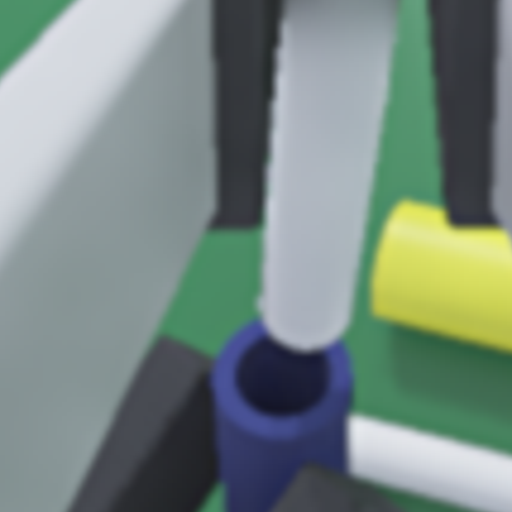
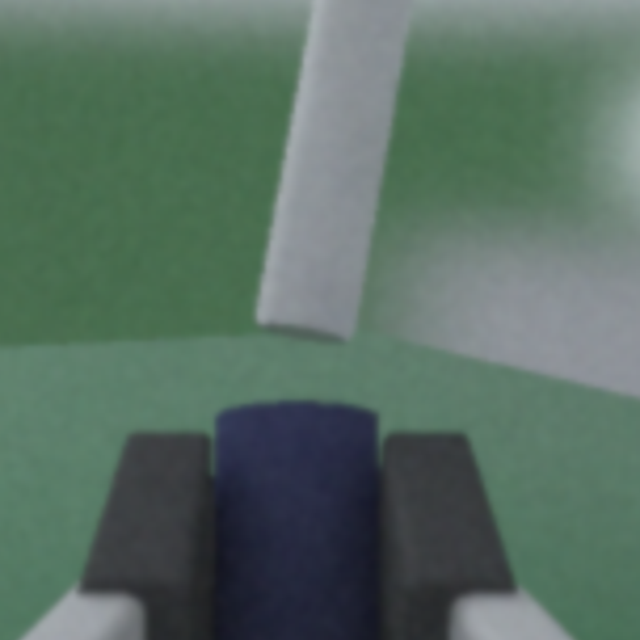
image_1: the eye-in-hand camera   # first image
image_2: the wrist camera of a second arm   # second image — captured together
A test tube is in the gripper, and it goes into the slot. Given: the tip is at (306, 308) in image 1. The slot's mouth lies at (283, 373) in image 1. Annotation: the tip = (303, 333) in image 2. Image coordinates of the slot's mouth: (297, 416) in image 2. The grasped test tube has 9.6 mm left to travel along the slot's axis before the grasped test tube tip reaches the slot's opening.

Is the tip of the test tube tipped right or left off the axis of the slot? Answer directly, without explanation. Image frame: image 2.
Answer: Left

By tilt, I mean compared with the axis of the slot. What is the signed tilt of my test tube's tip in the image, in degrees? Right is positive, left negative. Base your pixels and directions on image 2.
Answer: -10°

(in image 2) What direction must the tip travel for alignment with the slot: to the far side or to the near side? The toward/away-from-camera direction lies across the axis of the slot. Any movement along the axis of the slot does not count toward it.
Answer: Near side

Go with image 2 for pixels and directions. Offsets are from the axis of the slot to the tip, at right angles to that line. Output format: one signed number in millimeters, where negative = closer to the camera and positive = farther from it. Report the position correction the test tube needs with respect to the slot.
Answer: -3

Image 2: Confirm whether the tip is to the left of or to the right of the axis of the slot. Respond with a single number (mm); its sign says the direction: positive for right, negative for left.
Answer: 1

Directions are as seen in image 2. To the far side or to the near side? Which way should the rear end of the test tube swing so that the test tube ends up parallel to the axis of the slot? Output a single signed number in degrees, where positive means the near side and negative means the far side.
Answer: -5

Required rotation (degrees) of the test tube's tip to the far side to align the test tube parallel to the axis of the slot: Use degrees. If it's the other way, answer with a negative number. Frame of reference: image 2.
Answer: -5
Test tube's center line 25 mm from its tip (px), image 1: (318, 201)
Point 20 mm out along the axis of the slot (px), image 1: (279, 266)
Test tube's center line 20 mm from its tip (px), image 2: (336, 152)
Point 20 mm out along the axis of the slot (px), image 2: (297, 229)
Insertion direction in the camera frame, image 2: [0.00, 0.97, -0.22]
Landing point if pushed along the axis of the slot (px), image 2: (303, 423)
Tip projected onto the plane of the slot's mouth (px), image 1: (307, 358)

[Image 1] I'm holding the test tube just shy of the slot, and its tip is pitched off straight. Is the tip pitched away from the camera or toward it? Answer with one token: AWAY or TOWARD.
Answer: AWAY

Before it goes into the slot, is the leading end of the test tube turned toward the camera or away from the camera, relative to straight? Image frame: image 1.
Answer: away
